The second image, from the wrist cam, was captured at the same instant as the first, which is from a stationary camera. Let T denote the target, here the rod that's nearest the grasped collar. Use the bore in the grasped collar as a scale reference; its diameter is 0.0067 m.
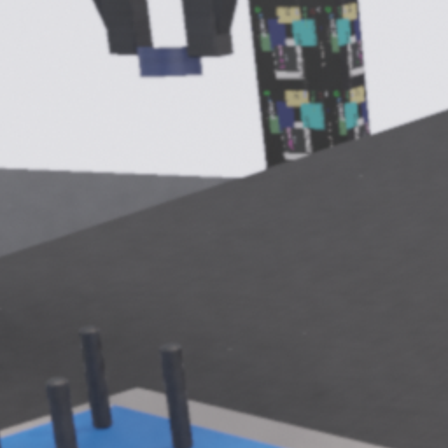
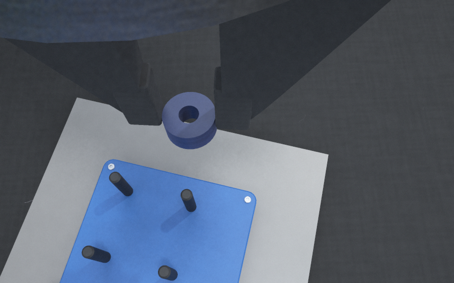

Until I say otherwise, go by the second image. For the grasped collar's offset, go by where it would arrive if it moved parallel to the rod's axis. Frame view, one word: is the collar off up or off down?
up

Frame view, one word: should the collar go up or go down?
down

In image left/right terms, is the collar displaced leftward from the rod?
No

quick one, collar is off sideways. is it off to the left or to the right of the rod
to the right

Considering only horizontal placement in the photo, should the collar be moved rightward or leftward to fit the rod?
It should be moved leftward.

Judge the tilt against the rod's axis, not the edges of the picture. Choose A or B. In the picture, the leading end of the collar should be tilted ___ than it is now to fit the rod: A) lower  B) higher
B

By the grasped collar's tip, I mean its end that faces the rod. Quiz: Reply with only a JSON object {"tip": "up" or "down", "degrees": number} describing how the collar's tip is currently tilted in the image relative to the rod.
{"tip": "down", "degrees": 6.1}
